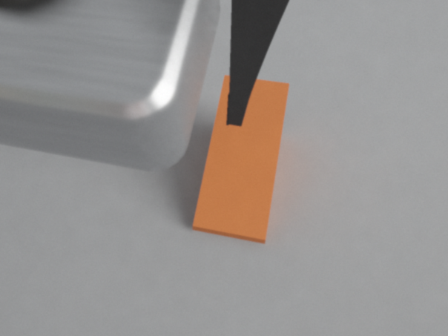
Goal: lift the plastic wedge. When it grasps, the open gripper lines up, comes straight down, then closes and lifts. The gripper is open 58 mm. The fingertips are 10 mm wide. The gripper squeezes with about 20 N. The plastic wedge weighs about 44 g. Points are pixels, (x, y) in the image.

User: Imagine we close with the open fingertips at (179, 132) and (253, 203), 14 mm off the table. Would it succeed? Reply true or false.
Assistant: false
